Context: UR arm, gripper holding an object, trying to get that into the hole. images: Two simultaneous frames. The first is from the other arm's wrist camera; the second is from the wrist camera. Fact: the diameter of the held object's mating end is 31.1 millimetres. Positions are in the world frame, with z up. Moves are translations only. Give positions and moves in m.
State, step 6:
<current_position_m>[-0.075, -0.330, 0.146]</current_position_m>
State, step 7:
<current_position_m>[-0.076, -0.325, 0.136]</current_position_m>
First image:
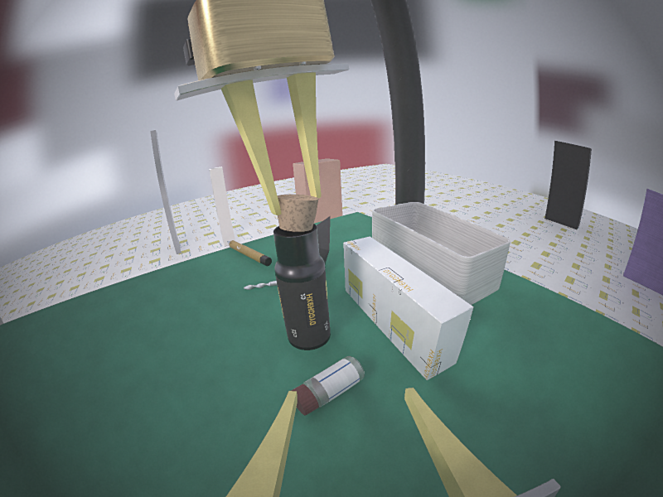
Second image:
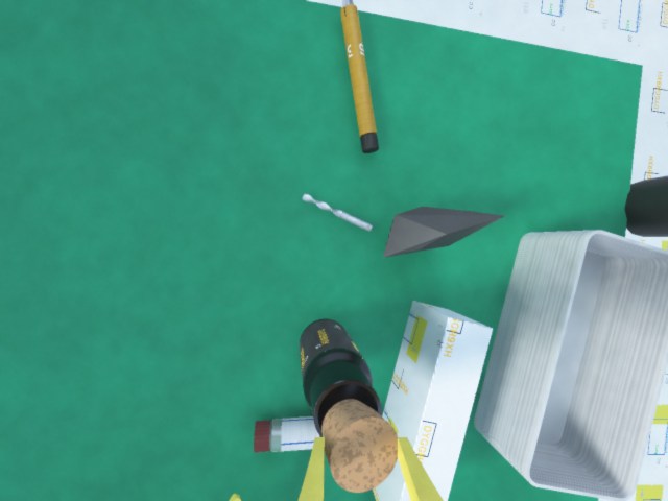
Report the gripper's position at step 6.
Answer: [-0.075, -0.330, 0.146]
